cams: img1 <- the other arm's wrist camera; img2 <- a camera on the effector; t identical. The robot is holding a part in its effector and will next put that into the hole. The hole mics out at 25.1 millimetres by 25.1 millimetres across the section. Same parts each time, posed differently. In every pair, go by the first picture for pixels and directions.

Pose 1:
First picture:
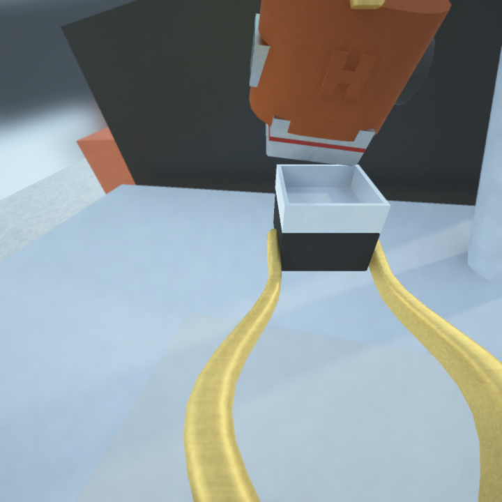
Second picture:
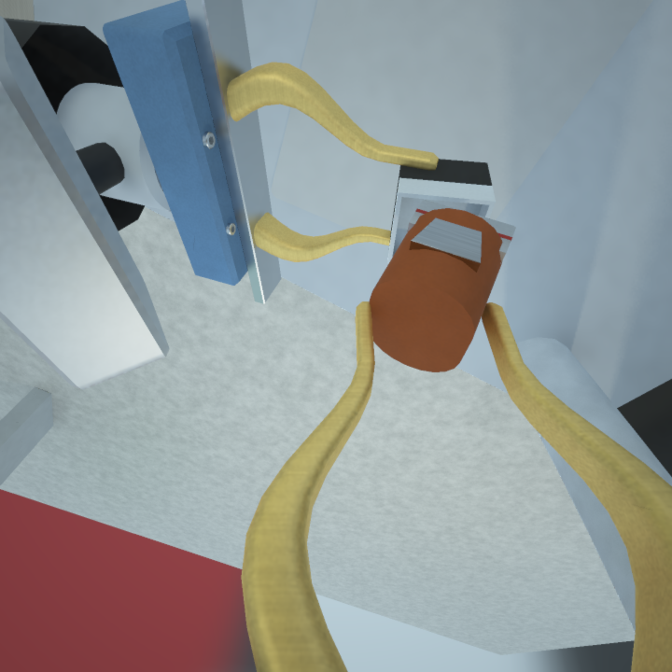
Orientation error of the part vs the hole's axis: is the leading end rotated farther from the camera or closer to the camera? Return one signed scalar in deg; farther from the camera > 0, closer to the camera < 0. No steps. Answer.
17

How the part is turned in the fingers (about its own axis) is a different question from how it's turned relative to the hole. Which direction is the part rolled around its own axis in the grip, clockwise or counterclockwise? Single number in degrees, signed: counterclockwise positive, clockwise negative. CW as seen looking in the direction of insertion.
3

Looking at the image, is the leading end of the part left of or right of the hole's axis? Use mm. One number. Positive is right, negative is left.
-7.6

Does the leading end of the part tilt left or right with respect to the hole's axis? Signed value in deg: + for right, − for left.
-12

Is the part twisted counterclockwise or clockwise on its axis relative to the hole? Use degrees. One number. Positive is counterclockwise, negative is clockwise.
0
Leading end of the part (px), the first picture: [306, 134]
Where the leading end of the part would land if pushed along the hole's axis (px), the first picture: [301, 176]
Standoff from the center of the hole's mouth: 12.6 mm

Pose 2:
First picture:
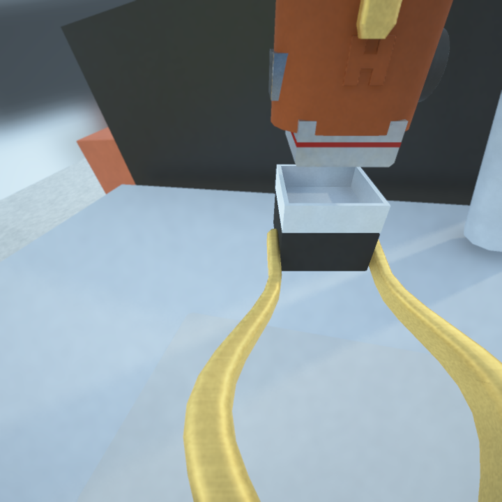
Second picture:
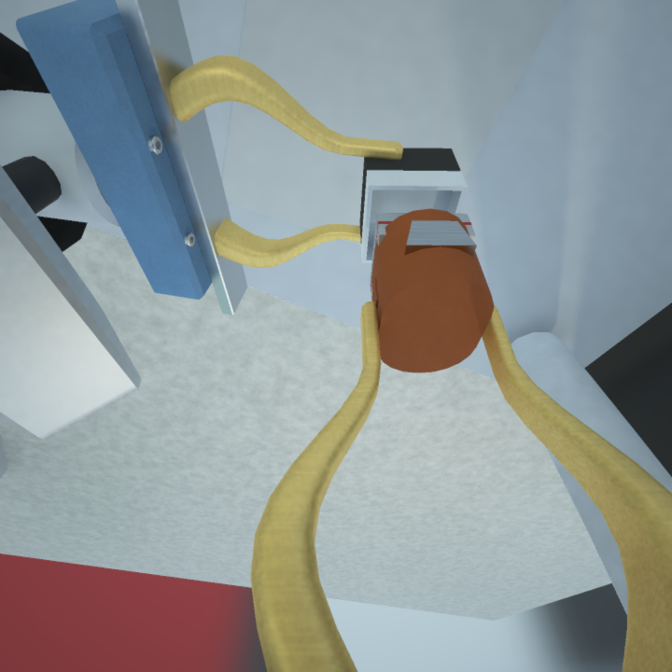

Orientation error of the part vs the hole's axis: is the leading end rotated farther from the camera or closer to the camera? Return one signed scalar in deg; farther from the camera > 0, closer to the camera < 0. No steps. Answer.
0

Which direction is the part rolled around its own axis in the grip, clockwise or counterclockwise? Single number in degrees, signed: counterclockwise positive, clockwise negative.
0

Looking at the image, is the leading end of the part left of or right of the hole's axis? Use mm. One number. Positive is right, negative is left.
0.0

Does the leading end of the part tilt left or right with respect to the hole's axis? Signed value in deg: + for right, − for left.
0

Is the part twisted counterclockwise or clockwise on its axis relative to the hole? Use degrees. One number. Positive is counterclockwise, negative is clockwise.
0
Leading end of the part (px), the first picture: [332, 150]
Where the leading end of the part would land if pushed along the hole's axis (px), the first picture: [326, 182]
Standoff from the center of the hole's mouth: 9.5 mm
